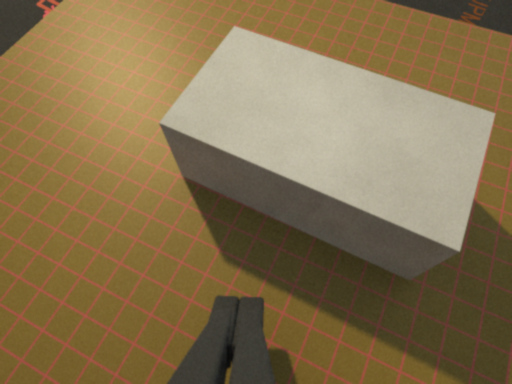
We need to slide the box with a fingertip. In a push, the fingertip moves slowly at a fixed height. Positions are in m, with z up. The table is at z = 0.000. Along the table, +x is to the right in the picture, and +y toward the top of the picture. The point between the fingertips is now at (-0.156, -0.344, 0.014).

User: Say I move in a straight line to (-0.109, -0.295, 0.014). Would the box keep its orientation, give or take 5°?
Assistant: No
